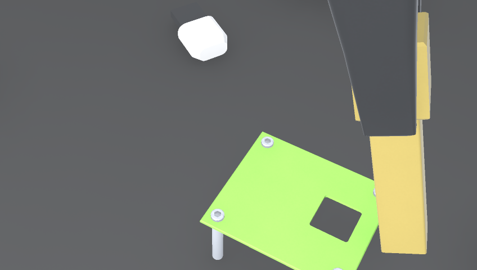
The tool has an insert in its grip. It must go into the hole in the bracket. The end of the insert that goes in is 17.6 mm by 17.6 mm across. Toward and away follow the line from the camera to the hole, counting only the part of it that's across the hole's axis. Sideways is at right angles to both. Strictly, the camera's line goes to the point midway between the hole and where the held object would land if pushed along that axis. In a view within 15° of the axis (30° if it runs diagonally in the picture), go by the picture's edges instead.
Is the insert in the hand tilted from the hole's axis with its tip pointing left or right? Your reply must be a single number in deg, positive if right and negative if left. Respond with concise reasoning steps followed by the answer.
Tip at (404,238)
30 mm back along its center line: (400,180)
If it were straight, that would be at (422,197)
The difference has a component of 26.3 px left
At about 2.74 px/mm, that's 26.3 / 2.74 = 9.6 mm
Its tail end leans asin(9.6 / 30) = 19° that way, so its tip points right
=> +19
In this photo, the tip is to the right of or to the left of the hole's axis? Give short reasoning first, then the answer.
Tip at (404,238), hole at (336,218)
Gap along the axis ≈ 7.1 mm
Pushed straight in, it lands at (400,246)
Its miss has a component of 70.6 px right
Scale that way ≈ 2.42 px/mm
Offset = 70.6 / 2.42 = 29.2 mm
=> right
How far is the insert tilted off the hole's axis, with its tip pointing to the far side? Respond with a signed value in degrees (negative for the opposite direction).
-12
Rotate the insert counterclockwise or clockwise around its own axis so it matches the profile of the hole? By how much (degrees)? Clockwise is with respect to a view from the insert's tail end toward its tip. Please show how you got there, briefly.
Across its tip, its midline runs from (382,237) to (427,238)
Matched to the hole, that would run from (384,233) to (426,243)
So it's rolled about 16° counterclockwise
=> clockwise, 16°
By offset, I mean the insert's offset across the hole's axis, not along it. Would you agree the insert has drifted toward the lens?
Yes
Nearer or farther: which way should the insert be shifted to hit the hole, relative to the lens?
Farther
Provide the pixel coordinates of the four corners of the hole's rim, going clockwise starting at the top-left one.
(325,194), (363,211), (347,243), (308,224)
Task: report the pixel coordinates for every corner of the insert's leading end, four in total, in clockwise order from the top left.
(384,223), (427,224), (426,254), (381,252)
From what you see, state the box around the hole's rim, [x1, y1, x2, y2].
[308, 194, 363, 243]
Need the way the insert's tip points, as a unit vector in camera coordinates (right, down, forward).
[0.19, 0.82, 0.53]
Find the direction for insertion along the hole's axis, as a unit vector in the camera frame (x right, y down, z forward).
[-0.02, 0.63, 0.78]
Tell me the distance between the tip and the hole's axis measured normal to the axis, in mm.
29.3 mm
